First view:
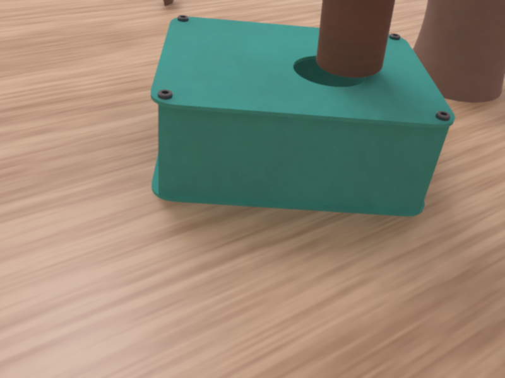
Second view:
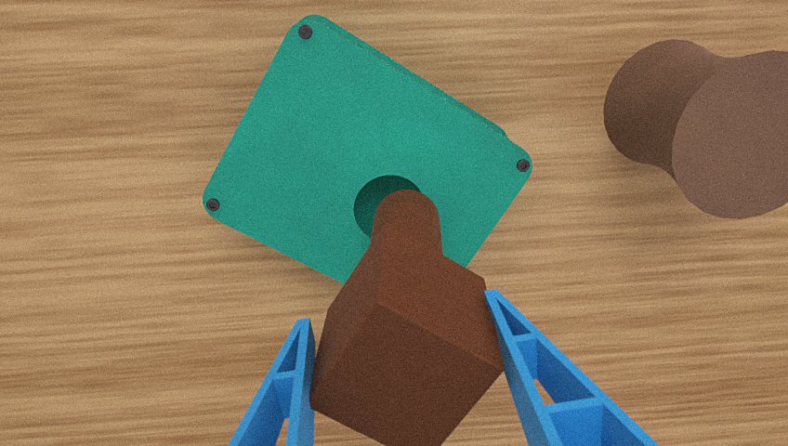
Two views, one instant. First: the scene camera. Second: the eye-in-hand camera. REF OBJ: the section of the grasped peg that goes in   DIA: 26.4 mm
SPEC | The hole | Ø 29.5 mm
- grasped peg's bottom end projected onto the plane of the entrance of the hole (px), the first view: x=347, y=71
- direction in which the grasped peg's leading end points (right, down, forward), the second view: [0.02, -0.40, 0.92]

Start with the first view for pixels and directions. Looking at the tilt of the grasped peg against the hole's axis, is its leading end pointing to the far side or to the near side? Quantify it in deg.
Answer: 5° to the far side

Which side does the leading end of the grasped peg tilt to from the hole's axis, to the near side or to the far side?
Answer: far side
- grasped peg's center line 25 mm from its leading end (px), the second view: x=406, y=246
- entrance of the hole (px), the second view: x=389, y=209

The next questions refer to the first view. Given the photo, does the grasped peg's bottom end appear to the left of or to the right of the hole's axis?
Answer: right

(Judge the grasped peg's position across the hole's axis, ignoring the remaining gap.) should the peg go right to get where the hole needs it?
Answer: no
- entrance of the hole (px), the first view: x=329, y=70

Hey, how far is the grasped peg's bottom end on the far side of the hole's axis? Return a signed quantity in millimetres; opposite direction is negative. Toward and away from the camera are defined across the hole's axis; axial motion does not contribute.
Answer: 2.3

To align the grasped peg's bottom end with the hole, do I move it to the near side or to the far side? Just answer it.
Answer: near side
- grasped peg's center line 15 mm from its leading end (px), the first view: x=354, y=25
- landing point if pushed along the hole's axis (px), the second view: x=405, y=216
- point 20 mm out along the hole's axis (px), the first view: x=338, y=21
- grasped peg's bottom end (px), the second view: x=406, y=220
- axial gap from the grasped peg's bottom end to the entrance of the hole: 4.3 mm

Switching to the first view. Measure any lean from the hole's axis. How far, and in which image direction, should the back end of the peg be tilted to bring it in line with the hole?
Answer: 3° to the right

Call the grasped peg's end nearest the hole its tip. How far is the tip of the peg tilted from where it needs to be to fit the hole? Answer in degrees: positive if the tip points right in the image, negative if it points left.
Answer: +3°
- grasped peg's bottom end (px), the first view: x=349, y=61

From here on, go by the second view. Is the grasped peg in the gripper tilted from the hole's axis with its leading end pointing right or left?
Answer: right

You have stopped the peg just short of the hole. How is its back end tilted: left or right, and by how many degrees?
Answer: Left, 6°
